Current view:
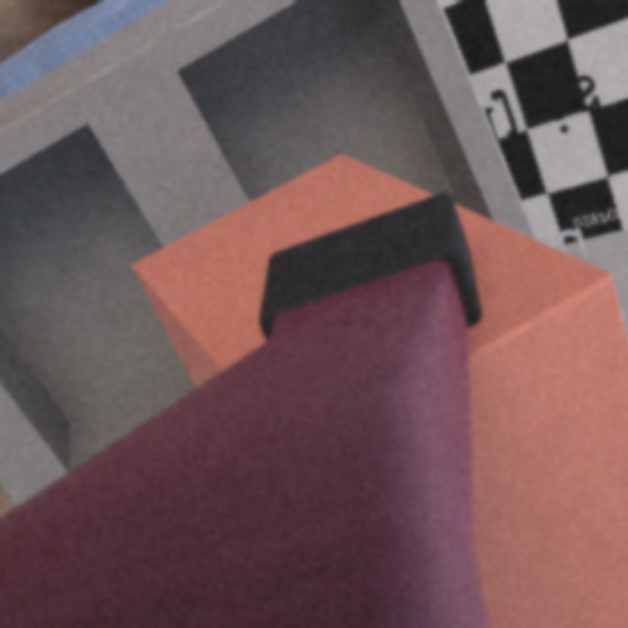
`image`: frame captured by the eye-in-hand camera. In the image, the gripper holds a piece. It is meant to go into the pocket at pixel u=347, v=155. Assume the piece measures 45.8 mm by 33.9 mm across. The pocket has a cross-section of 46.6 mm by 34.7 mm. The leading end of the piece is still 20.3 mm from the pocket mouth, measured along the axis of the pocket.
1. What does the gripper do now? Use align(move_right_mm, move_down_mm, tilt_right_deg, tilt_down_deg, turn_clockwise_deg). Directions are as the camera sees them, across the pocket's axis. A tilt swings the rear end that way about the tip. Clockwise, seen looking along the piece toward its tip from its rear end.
align(12.2, -23.8, -10, 0, -5)

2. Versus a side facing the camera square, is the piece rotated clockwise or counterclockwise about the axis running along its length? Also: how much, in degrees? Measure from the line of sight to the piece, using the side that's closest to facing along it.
clockwise, 21.6°

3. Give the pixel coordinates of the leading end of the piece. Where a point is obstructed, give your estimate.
(299, 345)

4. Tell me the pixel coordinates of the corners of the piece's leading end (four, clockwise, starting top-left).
(135, 265), (338, 158), (436, 412), (265, 510)

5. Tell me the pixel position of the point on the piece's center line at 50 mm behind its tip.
(441, 474)

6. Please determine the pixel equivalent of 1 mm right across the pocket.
6.1

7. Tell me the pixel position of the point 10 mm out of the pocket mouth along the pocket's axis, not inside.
(361, 167)

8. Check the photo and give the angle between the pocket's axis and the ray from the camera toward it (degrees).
15.3°

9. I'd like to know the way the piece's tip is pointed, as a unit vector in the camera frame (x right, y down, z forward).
[-0.39, -0.45, 0.80]

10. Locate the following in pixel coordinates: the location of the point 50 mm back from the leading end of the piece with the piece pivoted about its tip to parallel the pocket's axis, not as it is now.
(373, 487)

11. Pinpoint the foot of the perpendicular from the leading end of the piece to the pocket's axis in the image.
(376, 180)

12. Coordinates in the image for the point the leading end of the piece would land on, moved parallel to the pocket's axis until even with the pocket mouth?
(279, 306)
